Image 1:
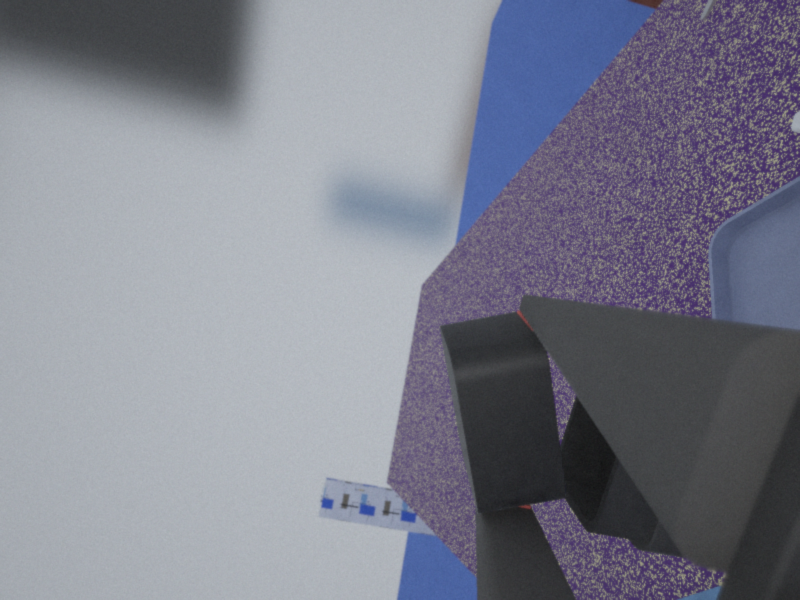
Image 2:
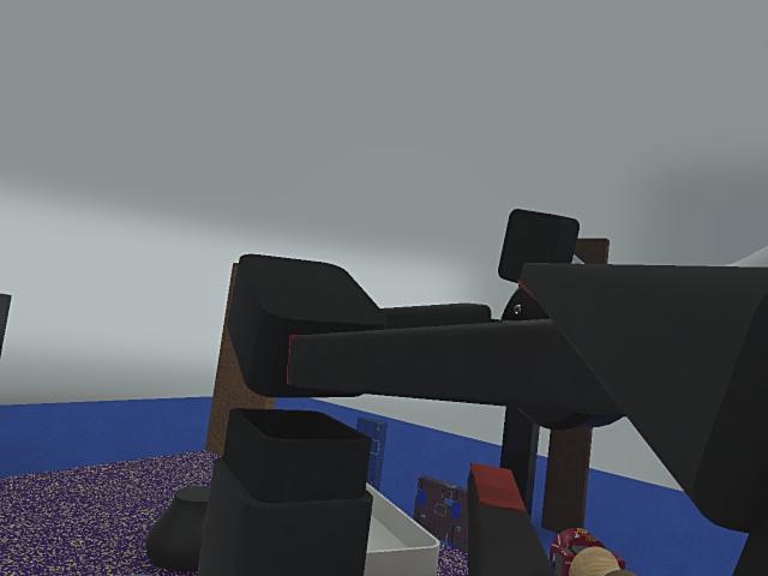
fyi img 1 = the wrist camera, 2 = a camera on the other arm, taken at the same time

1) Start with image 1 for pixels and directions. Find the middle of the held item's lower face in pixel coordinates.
(538, 399)
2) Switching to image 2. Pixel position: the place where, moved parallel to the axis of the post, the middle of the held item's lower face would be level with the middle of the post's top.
(285, 416)
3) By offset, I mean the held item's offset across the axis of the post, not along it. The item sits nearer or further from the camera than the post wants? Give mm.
Further, 10.5 mm.
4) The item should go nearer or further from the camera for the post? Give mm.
Nearer, 10.5 mm.
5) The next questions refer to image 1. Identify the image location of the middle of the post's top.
(589, 442)
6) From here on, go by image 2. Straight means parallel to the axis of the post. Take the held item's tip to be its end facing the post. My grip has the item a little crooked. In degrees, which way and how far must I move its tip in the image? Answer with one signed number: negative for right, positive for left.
-5°
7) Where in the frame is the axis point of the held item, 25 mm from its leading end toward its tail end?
(308, 292)
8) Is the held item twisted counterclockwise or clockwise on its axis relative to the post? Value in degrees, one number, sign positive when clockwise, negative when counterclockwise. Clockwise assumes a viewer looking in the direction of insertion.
1
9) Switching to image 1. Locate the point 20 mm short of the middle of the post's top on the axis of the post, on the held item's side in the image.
(534, 431)
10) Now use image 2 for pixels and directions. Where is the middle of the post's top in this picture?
(297, 423)
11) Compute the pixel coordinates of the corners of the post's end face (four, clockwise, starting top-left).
(226, 407), (319, 410), (378, 441), (266, 441)
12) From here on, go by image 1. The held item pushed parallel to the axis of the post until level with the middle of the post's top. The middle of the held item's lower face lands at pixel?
(599, 411)
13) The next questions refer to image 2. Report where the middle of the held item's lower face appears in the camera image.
(293, 354)
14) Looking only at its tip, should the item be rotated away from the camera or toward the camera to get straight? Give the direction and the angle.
Toward the camera, 24°
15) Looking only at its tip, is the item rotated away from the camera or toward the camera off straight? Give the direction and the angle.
Away from the camera, 24°
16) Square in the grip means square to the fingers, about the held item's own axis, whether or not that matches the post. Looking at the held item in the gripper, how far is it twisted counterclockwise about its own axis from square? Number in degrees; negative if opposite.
0
